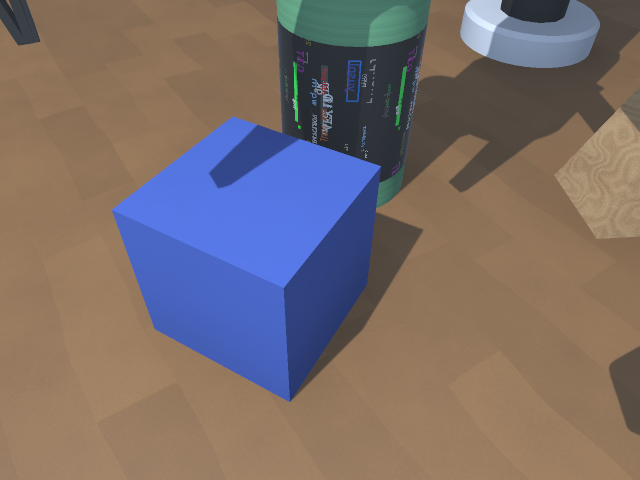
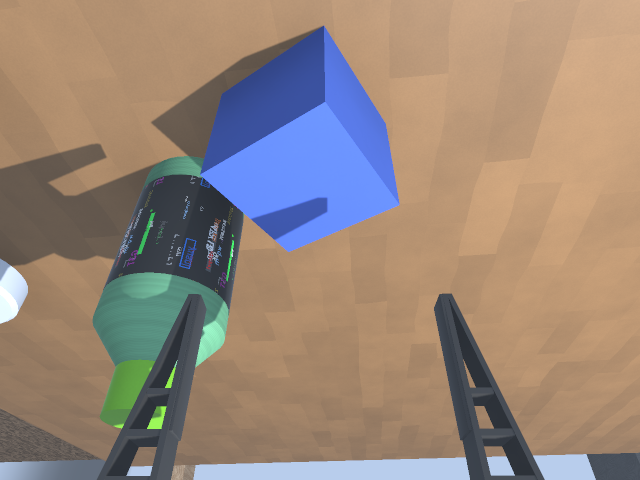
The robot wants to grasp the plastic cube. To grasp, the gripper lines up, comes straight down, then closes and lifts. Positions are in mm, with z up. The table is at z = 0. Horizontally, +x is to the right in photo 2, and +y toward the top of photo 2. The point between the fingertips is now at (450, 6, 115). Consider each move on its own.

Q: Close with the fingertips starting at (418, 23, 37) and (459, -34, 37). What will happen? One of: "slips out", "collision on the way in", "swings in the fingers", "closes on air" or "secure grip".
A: secure grip

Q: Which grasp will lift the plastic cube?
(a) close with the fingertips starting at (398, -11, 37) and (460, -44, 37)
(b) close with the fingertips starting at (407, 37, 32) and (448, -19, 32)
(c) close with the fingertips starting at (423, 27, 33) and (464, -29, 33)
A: (c)

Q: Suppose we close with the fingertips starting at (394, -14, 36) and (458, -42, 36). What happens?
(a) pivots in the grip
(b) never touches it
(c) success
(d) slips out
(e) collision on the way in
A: d
